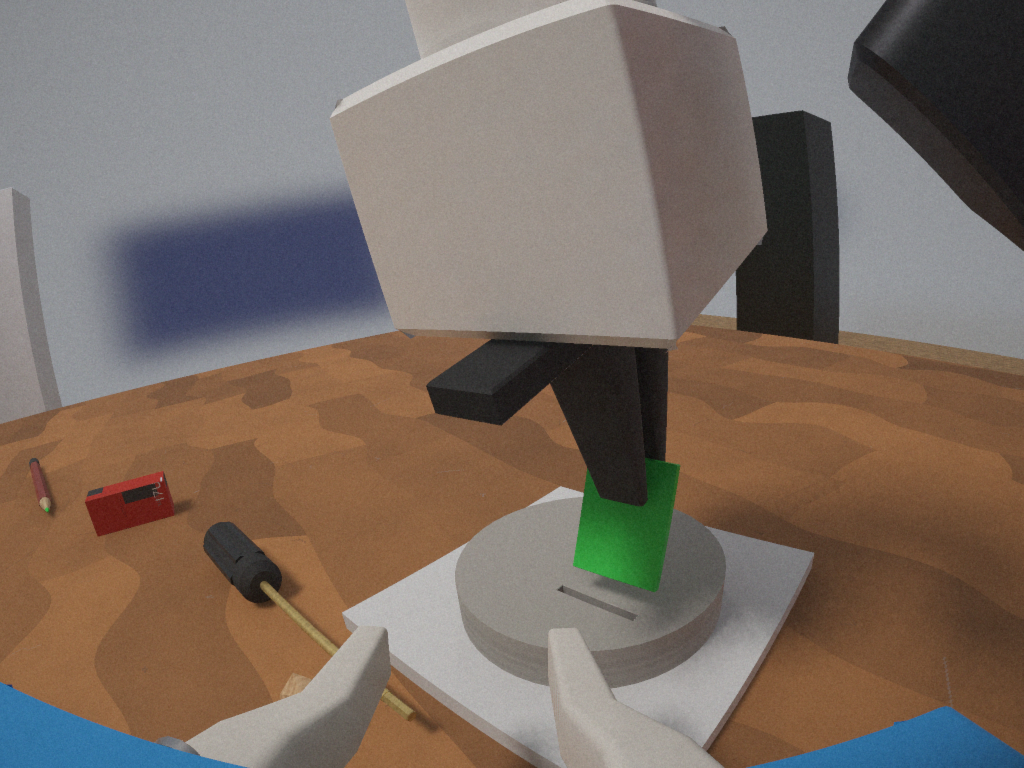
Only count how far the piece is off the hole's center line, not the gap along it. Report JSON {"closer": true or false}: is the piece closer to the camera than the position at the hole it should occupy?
{"closer": true}

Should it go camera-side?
No.

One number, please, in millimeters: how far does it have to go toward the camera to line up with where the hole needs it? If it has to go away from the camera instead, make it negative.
-1 mm

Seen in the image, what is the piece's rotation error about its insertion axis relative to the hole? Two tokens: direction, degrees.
anticlockwise 4

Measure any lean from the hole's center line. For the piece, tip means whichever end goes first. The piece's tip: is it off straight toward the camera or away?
Toward, by 15°.

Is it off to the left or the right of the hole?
right

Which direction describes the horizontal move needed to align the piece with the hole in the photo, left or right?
Left

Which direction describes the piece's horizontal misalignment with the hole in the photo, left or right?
Right

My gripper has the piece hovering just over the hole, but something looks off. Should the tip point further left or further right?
Further right.

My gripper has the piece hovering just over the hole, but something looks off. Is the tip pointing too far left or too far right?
Too far left.

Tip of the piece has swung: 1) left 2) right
1
